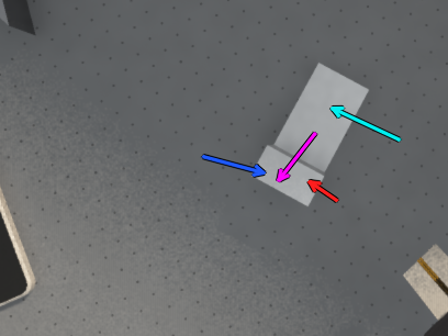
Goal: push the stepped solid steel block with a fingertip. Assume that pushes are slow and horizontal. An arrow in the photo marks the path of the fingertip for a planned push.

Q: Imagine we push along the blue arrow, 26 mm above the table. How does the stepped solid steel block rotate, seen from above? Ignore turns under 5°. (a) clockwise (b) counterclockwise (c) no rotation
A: b

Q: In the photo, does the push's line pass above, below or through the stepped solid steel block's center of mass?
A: Below it

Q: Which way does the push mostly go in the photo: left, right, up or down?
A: right
